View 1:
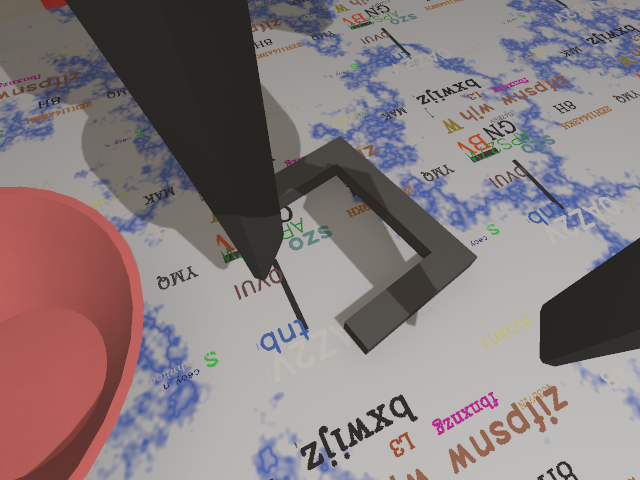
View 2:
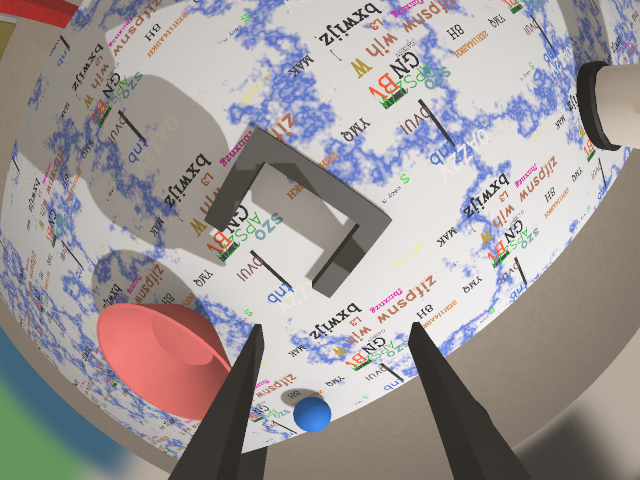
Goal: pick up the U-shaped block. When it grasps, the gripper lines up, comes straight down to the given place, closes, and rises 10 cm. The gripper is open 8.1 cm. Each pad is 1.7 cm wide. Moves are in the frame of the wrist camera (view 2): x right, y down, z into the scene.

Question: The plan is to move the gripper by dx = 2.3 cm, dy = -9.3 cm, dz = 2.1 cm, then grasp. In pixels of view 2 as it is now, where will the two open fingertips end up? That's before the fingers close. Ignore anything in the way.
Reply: (307, 171) and (433, 175)

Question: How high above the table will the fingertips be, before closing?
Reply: 0.6 cm

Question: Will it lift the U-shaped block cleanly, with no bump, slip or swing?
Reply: No.
